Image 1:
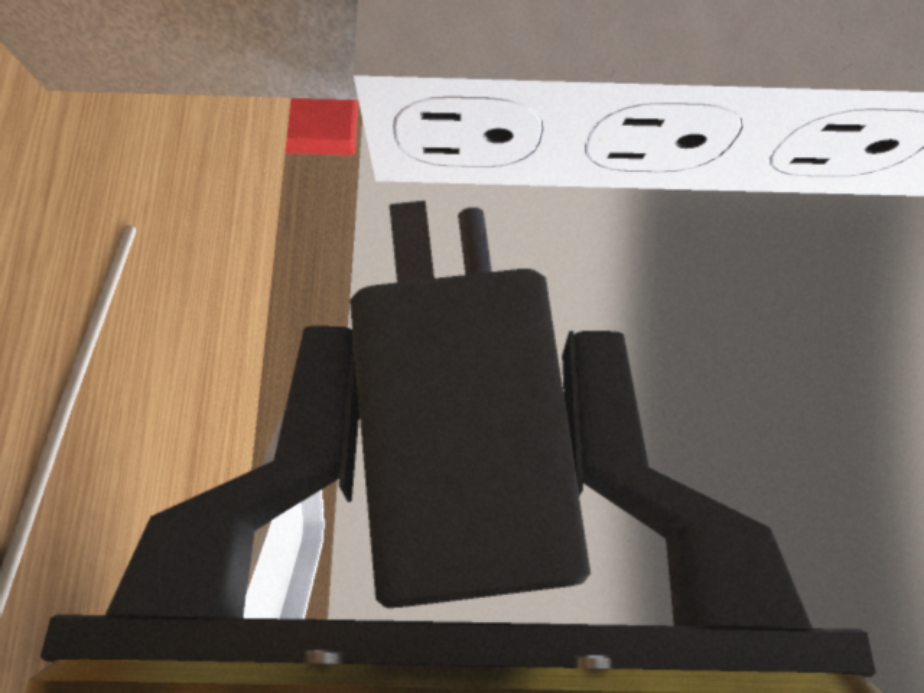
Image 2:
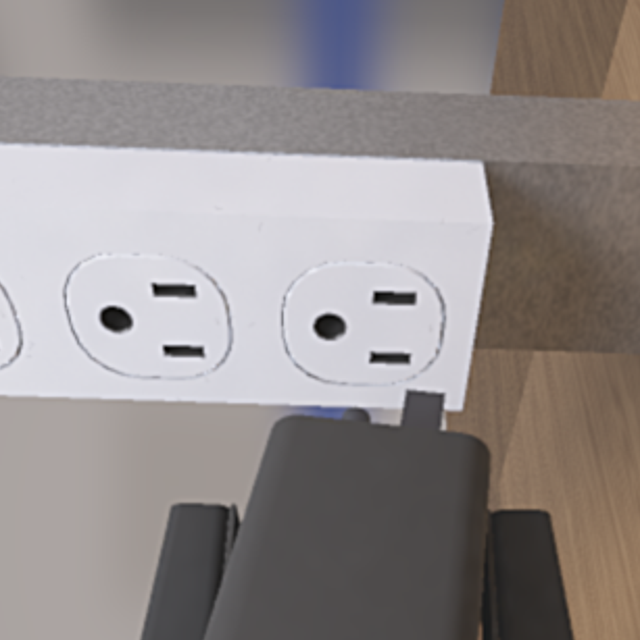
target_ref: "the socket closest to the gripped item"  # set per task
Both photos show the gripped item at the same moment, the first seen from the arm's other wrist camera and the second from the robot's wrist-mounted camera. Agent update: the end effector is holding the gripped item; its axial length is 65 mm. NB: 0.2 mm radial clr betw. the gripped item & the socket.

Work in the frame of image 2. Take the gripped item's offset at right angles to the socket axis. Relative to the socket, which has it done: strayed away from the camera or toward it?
away
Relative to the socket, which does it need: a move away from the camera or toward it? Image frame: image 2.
toward
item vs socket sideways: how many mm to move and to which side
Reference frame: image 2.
5.0 mm, left
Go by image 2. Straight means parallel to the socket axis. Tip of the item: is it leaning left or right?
Right.
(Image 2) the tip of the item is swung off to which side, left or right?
right
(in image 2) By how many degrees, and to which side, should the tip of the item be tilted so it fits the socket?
8° to the left
